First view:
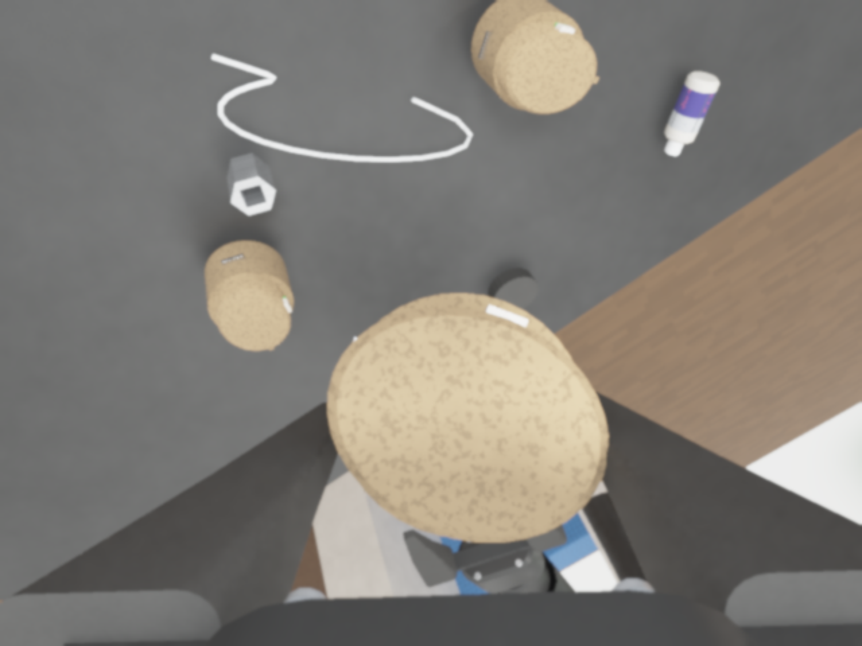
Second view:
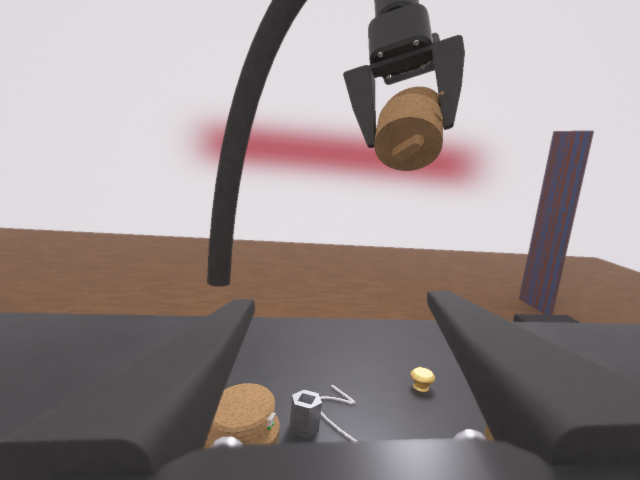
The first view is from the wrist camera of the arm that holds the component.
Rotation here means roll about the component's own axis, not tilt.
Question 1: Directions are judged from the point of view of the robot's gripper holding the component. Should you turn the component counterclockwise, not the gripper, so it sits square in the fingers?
Yes
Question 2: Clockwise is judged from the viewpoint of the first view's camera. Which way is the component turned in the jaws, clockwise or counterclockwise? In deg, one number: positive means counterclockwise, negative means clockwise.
-23.5
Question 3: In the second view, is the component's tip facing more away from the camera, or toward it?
Toward
